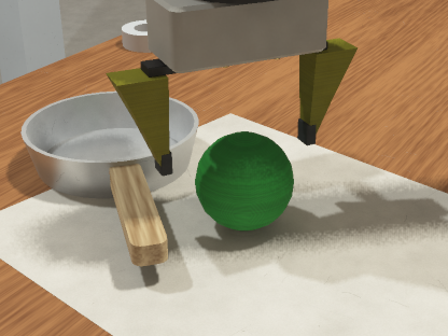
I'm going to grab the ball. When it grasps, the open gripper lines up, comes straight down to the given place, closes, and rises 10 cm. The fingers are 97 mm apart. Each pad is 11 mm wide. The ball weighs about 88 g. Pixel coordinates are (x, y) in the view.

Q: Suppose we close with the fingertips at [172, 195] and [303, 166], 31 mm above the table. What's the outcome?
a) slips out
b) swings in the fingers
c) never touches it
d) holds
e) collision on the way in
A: d
